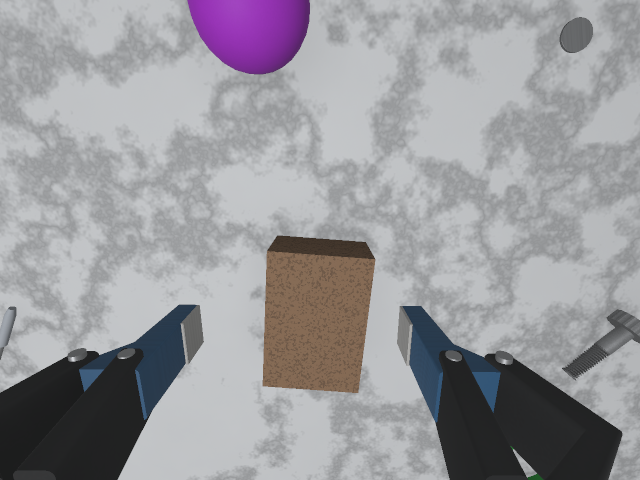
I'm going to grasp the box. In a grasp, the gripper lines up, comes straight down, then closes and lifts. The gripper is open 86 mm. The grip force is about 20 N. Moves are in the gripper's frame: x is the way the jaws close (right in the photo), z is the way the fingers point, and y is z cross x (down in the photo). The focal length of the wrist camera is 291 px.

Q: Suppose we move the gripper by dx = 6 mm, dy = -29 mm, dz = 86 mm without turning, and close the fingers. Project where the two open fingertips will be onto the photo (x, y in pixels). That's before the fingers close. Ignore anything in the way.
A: (255, 222) and (378, 222)

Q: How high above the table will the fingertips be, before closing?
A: 25 mm

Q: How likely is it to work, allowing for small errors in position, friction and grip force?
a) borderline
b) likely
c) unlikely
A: c
